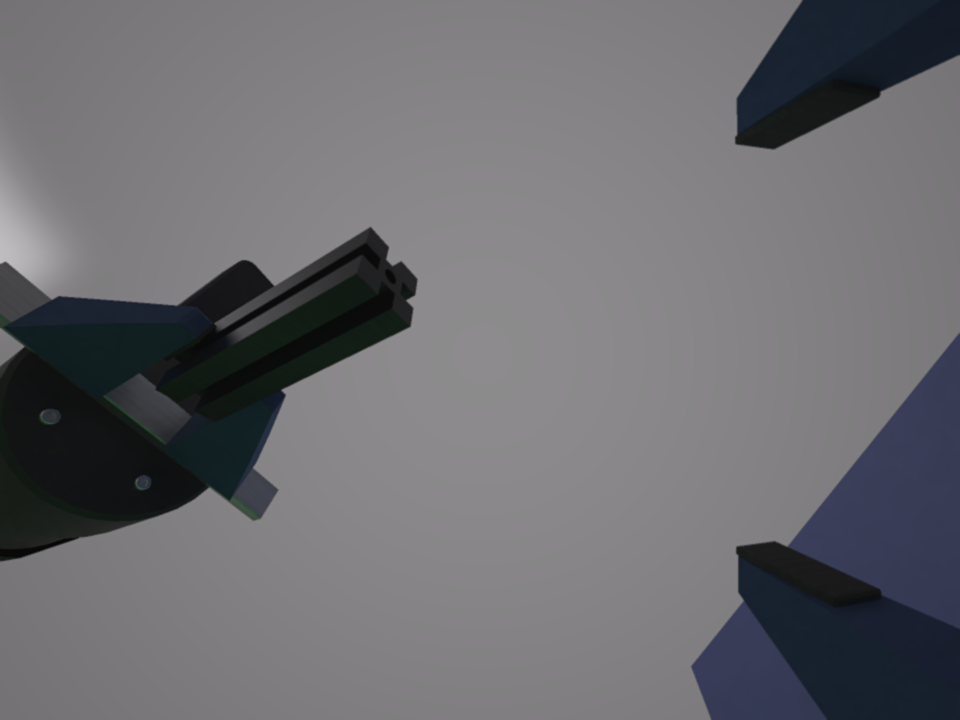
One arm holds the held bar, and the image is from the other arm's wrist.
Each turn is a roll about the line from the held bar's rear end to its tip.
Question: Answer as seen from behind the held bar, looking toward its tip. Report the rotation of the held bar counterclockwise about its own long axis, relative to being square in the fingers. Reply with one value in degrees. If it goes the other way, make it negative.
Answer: -13
